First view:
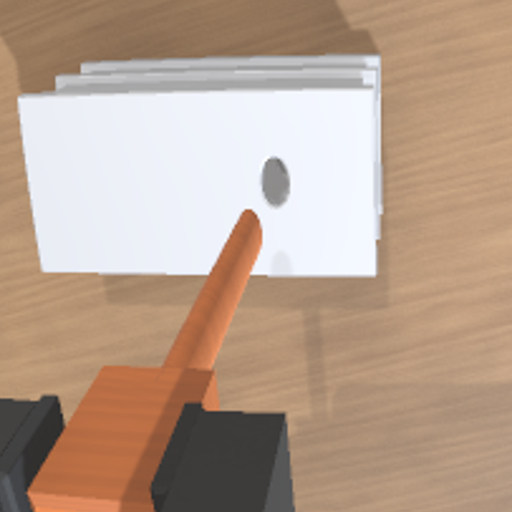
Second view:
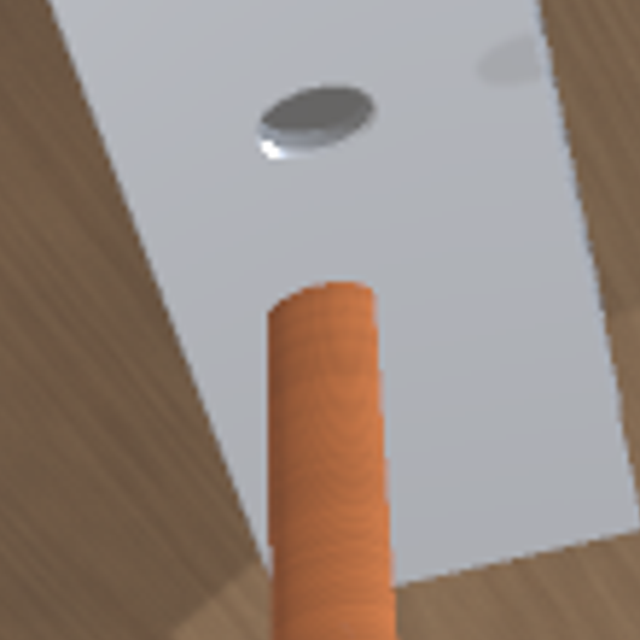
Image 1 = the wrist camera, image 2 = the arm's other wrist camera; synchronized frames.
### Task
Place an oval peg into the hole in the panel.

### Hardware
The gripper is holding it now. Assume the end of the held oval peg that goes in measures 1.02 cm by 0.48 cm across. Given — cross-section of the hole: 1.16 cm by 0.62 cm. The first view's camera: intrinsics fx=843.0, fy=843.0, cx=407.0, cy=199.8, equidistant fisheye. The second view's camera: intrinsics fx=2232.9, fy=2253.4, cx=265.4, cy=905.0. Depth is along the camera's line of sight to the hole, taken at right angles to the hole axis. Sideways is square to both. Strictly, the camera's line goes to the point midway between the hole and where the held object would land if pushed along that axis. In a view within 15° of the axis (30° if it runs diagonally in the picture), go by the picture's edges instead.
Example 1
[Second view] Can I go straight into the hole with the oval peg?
Yes. It's lined up and straight, so push it straight in.
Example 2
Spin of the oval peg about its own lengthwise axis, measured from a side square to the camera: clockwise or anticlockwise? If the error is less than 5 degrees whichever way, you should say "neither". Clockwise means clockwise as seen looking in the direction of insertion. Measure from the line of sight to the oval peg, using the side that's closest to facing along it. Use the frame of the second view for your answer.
Anticlockwise
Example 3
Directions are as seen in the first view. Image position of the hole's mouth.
[274, 182]
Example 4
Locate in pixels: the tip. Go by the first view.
[250, 233]
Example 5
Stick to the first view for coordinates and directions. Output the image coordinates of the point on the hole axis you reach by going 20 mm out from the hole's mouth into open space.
[259, 212]
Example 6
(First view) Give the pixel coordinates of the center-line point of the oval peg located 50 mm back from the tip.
[188, 366]
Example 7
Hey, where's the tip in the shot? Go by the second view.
[320, 307]
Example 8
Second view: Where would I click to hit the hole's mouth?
[315, 122]
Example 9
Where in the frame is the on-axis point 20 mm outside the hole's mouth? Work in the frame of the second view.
[319, 233]
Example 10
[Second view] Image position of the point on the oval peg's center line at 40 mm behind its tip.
[331, 601]
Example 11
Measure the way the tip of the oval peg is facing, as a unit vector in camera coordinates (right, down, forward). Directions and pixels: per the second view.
[-0.01, -0.75, 0.66]
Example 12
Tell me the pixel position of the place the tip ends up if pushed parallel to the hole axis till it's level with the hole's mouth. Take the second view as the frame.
[313, 121]
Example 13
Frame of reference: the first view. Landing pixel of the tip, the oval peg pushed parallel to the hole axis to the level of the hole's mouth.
[275, 181]
